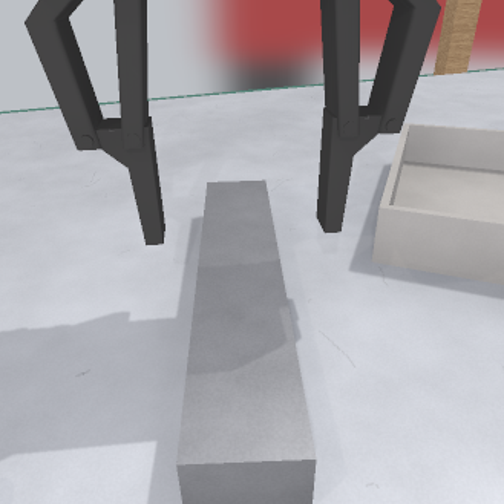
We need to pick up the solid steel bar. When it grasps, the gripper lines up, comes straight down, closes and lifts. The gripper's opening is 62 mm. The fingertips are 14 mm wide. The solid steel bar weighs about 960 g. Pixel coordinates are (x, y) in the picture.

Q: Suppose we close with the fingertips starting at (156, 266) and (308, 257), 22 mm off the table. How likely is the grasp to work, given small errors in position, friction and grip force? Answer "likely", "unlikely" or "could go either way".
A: could go either way
